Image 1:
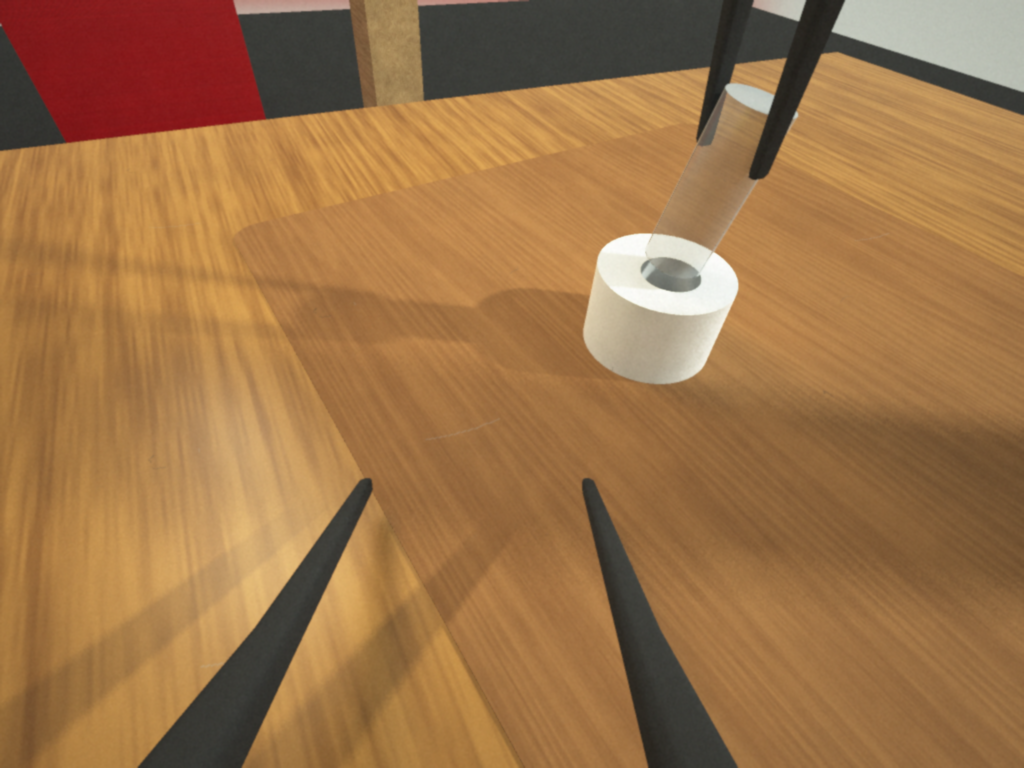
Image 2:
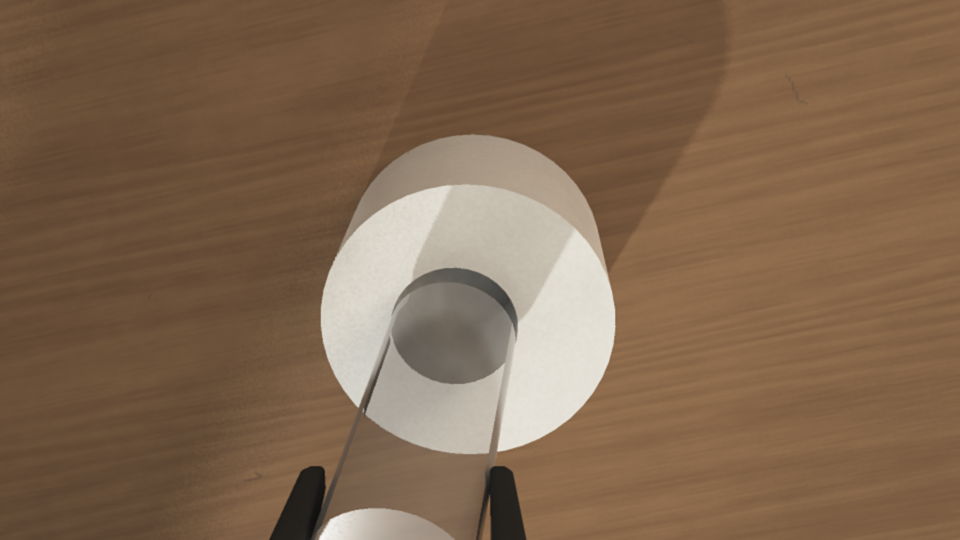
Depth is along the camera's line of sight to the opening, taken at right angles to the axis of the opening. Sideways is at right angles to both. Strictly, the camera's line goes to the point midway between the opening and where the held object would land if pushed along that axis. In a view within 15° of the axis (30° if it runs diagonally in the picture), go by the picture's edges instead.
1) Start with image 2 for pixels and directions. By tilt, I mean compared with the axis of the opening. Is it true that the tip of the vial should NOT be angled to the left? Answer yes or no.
no
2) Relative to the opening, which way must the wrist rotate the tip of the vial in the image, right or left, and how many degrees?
Left, 5 degrees
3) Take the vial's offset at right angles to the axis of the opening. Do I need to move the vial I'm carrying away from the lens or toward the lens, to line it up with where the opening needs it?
I need to move it away from the lens.
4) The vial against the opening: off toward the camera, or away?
toward the camera
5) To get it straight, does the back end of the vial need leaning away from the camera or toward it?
Toward the camera
